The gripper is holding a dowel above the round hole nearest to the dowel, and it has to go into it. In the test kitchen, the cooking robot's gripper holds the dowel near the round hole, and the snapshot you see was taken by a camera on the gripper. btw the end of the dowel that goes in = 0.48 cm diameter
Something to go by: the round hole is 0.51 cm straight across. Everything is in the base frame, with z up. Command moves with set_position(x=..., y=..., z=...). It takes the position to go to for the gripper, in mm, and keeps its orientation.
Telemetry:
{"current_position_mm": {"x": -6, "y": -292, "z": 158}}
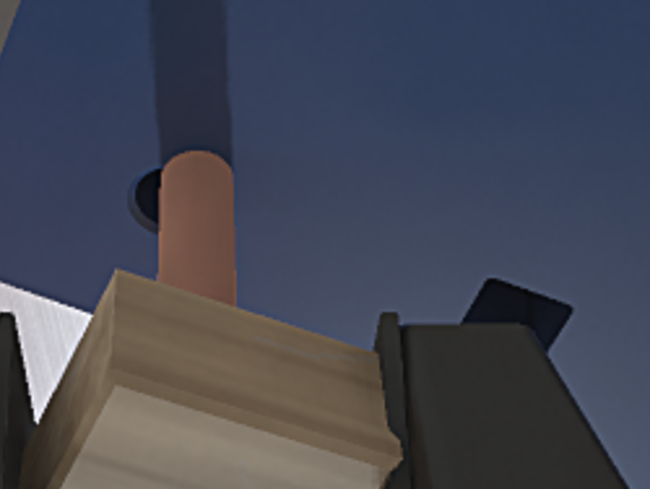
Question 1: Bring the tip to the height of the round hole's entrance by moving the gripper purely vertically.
set_position(x=-6, y=-292, z=158)
